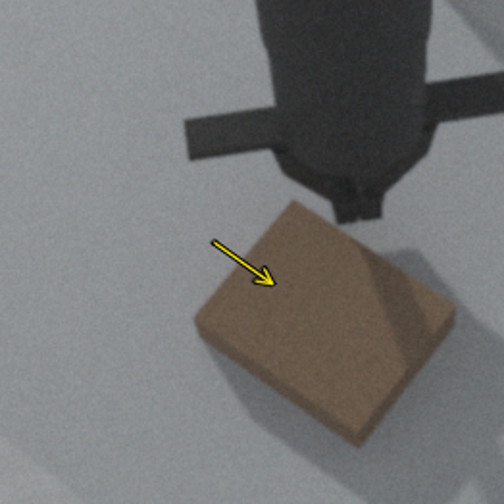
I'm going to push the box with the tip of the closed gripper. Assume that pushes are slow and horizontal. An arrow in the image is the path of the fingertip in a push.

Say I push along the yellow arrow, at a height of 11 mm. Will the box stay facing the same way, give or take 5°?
Yes
